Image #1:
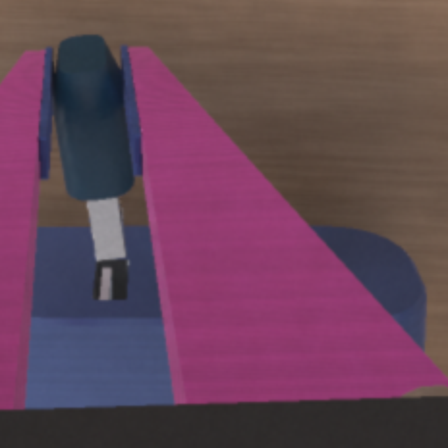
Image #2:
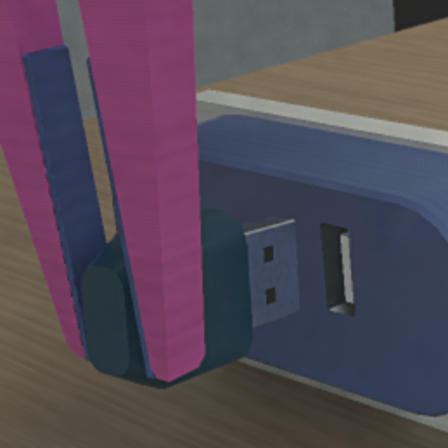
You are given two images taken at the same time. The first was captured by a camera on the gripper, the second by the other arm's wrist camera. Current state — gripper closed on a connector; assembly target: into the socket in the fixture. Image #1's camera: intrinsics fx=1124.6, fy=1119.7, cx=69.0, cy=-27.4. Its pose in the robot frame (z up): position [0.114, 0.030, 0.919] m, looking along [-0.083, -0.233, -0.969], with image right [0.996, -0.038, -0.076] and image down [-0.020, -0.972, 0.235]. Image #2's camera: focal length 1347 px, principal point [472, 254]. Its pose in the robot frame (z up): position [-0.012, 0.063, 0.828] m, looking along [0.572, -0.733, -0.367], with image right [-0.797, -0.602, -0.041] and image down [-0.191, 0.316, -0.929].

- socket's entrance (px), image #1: [111, 278]
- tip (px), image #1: [110, 236]
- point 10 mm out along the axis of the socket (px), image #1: [109, 219]
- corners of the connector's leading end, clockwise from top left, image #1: [94, 215], [122, 212], [127, 258], [96, 262]
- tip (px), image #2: [284, 263]
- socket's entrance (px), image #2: [338, 270]
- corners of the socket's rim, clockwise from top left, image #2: [319, 221], [349, 228], [356, 317], [327, 309]
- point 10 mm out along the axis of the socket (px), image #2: [285, 295]
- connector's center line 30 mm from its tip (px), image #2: [109, 319]
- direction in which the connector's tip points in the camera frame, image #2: [0.53, -0.20, 0.83]
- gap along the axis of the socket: 9 mm
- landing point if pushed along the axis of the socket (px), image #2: [334, 241]
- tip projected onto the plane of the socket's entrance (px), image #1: [111, 292]
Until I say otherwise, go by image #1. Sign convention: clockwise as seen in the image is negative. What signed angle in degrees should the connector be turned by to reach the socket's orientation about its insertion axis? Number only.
-4
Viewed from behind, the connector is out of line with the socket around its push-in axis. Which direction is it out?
Counterclockwise
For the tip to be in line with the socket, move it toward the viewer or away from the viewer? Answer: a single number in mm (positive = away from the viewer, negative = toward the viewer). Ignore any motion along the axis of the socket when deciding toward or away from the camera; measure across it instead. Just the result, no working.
4
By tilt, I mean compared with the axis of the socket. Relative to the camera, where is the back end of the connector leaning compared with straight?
Toward the camera
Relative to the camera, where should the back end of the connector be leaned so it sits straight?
Away from the camera
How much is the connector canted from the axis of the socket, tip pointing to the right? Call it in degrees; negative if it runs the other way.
6
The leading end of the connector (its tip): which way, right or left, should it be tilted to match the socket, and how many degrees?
Left, 6°
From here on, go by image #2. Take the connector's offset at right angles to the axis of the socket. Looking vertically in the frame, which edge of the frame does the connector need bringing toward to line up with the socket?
The bottom edge
